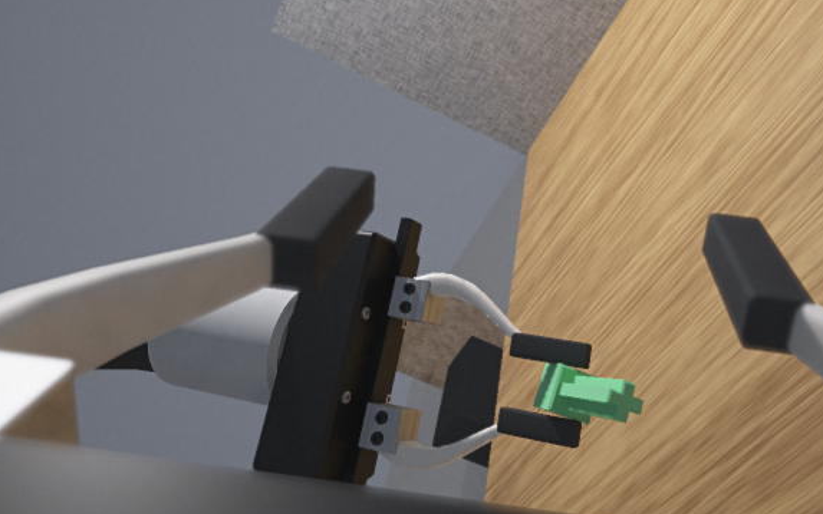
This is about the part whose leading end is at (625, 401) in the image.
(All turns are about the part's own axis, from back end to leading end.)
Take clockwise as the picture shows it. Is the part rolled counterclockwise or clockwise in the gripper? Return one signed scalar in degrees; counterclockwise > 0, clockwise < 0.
-9
